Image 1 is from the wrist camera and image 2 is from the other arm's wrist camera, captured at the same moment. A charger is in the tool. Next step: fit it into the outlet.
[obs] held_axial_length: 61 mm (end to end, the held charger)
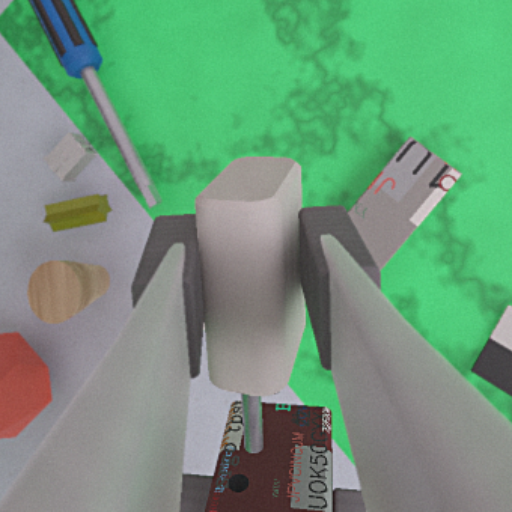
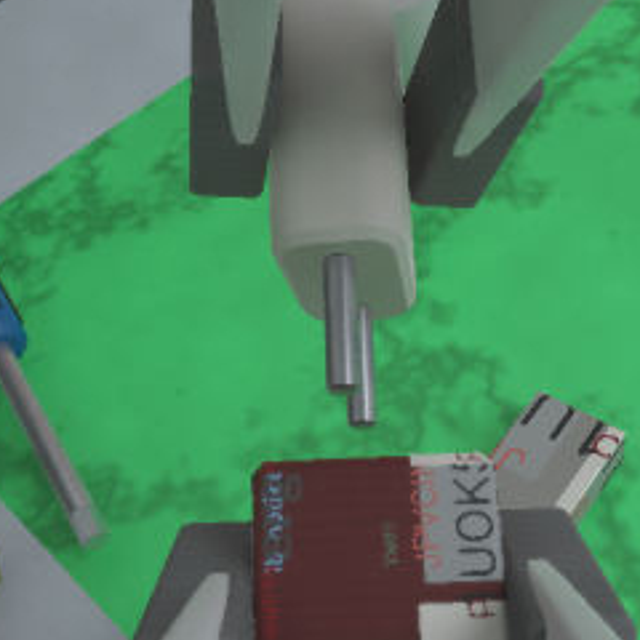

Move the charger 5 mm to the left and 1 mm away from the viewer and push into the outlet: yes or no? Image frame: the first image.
No. Roll the charger 7° anticlockwise, as seen from its tail end. Then make that move, and slide it straight in.

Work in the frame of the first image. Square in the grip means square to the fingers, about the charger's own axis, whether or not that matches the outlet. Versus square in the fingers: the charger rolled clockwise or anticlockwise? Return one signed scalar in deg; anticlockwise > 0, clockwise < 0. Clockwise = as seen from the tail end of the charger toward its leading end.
-17
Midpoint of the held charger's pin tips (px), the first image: [264, 416]
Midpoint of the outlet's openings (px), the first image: [244, 449]
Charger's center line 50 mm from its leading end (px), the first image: [254, 223]
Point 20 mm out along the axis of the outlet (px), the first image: [240, 379]
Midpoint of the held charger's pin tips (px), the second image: [353, 411]
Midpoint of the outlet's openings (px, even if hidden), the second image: [316, 486]
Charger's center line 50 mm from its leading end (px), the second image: [341, 89]
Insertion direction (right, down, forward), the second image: [0.04, 0.95, -0.31]
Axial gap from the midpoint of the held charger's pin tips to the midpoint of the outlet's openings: 10 mm
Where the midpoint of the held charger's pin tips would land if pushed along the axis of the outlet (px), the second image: [356, 485]
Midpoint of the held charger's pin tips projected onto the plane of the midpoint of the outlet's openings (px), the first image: [266, 451]
